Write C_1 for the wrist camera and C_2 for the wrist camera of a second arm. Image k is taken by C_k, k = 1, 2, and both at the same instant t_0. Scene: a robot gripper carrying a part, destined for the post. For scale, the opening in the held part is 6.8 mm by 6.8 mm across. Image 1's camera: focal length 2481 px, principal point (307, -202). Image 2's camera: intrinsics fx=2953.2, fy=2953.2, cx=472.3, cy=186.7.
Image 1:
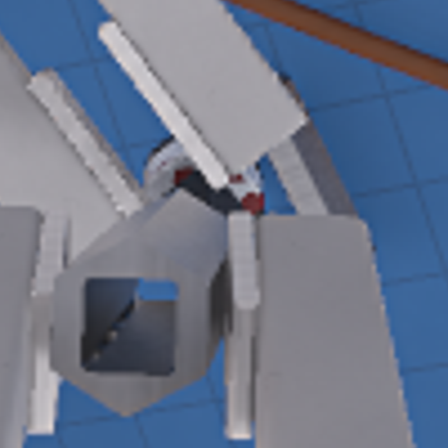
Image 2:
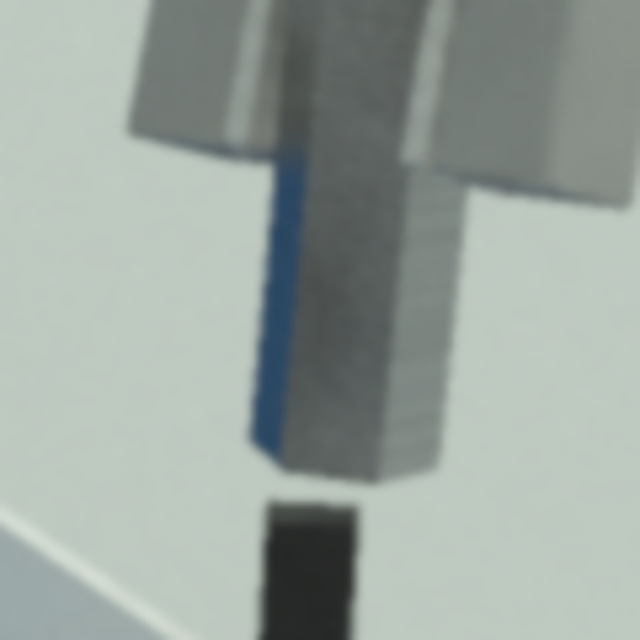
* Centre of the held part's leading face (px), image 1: (177, 261)
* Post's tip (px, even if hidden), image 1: (201, 253)
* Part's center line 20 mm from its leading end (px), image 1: (156, 289)
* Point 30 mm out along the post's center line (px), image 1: (200, 307)
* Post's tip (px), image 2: (312, 512)
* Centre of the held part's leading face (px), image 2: (343, 458)
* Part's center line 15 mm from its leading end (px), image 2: (365, 236)
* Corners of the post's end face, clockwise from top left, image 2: (266, 499), (360, 504), (360, 525), (263, 520)
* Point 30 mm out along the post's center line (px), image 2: (338, 63)
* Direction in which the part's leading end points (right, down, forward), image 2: [-0.10, 0.98, 0.18]
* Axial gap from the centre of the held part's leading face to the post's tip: 4.0 mm
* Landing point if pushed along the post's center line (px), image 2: (339, 517)
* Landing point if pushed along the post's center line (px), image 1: (177, 255)

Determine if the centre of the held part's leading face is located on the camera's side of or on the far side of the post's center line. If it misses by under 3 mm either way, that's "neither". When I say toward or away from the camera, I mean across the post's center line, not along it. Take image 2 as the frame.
neither

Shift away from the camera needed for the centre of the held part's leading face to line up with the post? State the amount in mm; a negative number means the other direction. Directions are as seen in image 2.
+1.2

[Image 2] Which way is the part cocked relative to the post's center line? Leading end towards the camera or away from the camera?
Away

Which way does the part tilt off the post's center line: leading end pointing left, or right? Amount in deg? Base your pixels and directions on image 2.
2.2 degrees left

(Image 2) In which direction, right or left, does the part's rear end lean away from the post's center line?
Right
